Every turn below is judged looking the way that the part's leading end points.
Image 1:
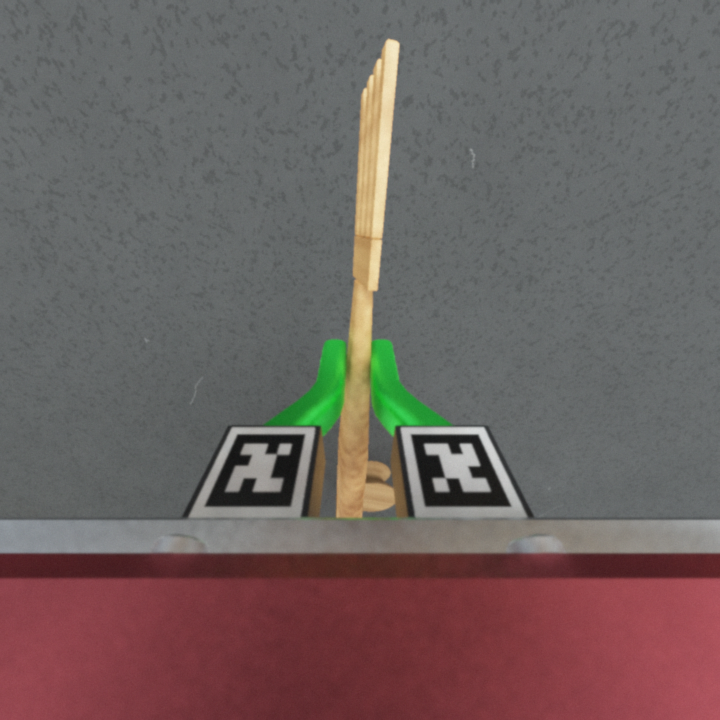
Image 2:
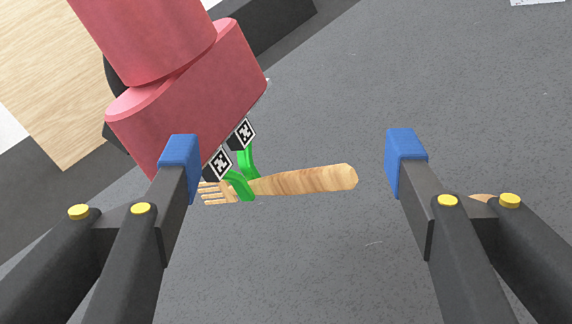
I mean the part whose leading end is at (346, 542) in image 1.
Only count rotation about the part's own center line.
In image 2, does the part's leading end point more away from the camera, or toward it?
toward

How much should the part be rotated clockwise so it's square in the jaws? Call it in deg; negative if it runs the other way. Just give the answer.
11.1

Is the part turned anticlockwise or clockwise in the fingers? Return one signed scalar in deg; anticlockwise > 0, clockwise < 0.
11.1
